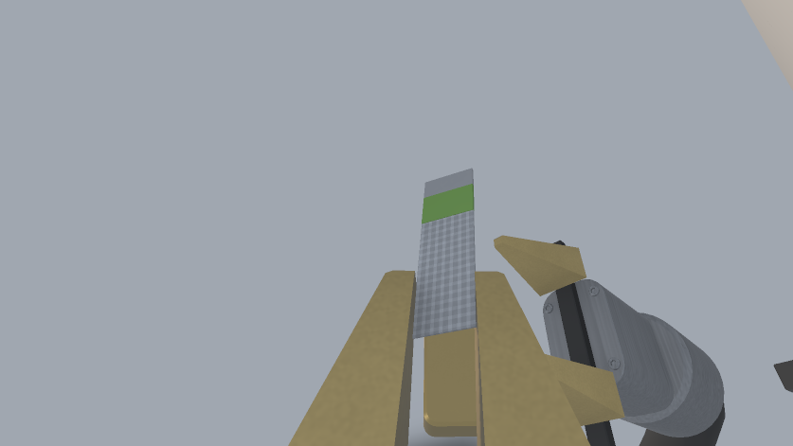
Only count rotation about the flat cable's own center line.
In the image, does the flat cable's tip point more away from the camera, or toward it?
Away
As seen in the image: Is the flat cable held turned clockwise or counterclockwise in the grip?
Counterclockwise
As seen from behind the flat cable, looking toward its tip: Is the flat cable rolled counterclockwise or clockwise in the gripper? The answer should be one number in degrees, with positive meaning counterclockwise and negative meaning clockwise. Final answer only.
23
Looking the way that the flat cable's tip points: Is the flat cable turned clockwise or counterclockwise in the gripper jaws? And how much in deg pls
23° counterclockwise
